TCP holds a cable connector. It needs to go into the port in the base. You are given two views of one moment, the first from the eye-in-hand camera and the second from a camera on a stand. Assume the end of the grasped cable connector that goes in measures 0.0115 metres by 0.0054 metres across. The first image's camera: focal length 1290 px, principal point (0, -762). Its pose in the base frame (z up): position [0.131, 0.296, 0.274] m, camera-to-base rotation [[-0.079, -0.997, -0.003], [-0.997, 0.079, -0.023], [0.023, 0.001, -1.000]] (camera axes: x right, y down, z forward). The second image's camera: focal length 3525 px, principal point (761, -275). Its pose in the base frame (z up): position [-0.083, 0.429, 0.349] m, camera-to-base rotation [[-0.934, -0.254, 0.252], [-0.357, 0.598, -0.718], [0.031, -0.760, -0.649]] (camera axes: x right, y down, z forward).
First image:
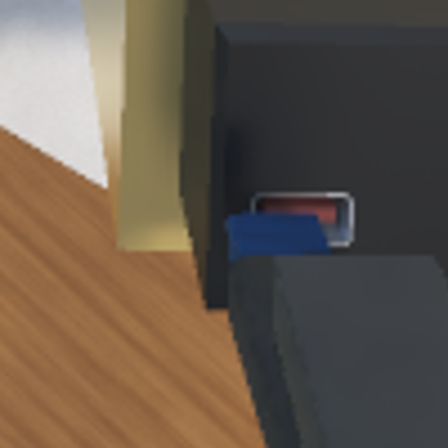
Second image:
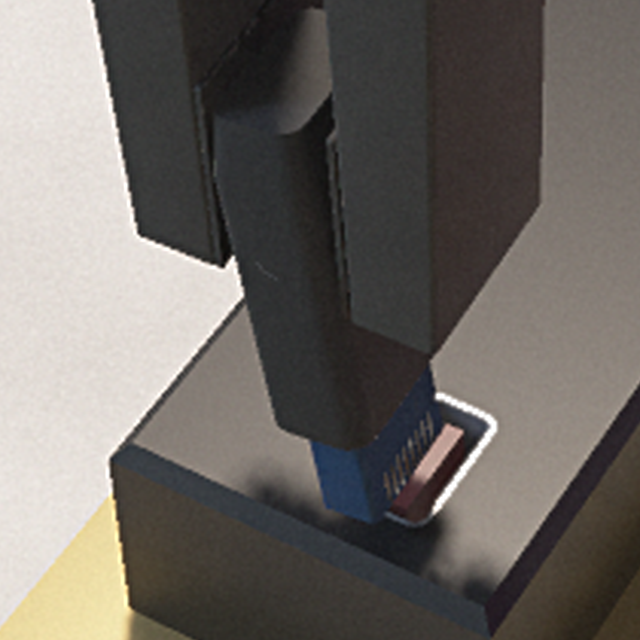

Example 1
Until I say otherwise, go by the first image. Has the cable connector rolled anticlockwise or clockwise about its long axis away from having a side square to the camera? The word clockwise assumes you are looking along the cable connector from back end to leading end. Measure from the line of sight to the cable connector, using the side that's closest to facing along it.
Clockwise
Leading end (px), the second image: (385, 467)
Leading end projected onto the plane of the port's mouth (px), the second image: (386, 497)
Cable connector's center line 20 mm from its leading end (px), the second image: (346, 297)
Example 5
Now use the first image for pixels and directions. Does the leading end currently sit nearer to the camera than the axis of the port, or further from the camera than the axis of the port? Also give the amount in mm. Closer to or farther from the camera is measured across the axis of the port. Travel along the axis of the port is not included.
2 mm nearer
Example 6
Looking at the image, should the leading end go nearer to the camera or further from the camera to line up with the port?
Further
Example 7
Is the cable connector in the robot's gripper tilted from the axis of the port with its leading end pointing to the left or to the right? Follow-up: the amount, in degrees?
3 deg left
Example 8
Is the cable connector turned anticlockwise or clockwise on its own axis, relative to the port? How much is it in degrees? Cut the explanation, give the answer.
2 deg anticlockwise
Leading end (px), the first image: (272, 235)
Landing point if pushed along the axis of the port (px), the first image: (265, 211)
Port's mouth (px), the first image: (302, 219)
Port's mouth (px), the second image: (426, 460)
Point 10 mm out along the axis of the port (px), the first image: (323, 282)
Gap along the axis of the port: 4 mm
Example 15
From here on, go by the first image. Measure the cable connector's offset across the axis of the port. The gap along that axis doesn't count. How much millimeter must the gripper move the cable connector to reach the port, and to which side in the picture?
4 mm to the right
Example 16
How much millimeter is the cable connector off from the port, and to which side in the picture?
4 mm to the left
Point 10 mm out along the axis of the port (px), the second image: (423, 383)
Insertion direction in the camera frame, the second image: [-0.03, 0.76, 0.65]
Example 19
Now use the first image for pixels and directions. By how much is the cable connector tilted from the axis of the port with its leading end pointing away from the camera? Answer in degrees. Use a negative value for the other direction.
7
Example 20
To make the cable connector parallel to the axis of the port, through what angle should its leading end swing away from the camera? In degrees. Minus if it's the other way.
-7
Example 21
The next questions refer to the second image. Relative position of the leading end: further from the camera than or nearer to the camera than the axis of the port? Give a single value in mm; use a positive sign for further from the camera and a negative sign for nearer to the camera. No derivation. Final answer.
-3
